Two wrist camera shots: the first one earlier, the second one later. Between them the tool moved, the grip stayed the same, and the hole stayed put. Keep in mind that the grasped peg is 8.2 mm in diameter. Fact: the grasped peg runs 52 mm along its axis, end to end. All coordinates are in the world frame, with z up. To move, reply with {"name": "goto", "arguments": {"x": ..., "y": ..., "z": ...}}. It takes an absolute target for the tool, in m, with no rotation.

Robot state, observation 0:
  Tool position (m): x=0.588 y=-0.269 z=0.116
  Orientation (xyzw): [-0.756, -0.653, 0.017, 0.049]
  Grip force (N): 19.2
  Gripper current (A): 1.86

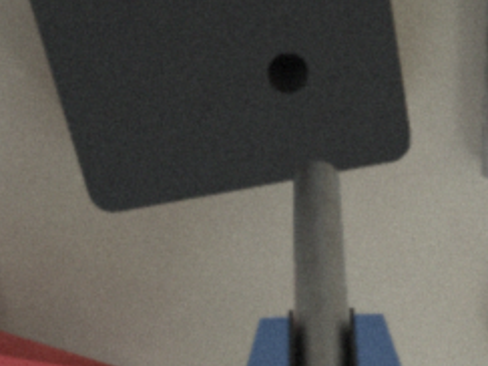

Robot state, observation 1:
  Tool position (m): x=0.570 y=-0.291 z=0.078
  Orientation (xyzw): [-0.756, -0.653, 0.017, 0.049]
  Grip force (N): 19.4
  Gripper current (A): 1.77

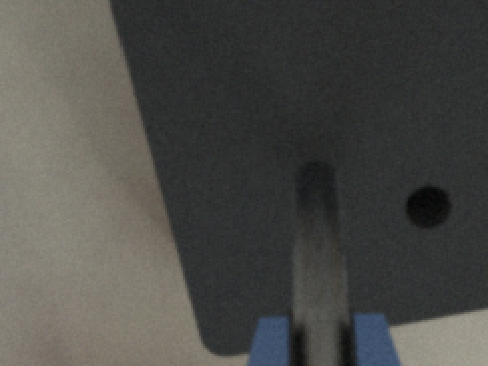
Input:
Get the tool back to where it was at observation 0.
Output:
{"name": "goto", "arguments": {"x": 0.588, "y": -0.269, "z": 0.116}}
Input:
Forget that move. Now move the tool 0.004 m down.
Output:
{"name": "goto", "arguments": {"x": 0.570, "y": -0.291, "z": 0.074}}
